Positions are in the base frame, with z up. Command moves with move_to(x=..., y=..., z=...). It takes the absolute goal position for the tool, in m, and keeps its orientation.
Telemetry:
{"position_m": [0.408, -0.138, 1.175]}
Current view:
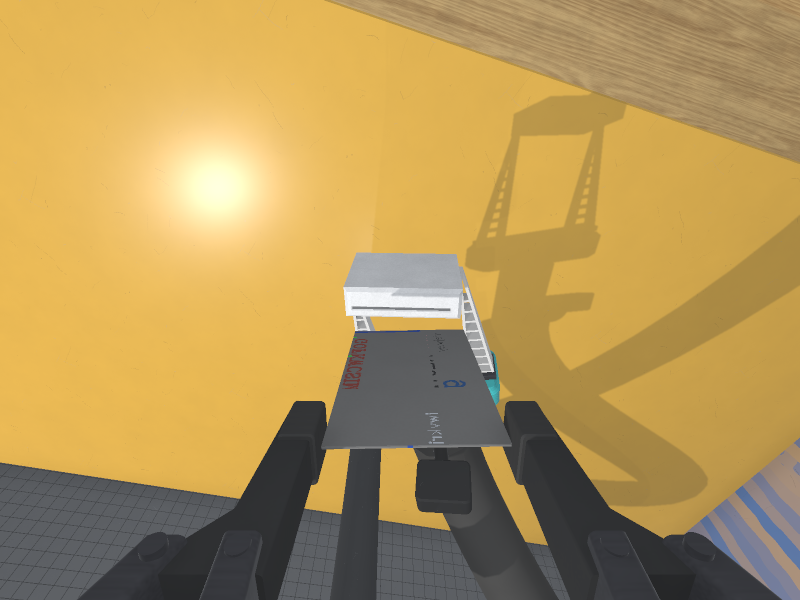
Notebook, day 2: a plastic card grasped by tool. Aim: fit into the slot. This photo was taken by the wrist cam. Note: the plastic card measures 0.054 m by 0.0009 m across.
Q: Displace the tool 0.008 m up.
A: move_to(x=0.408, y=-0.138, z=1.183)
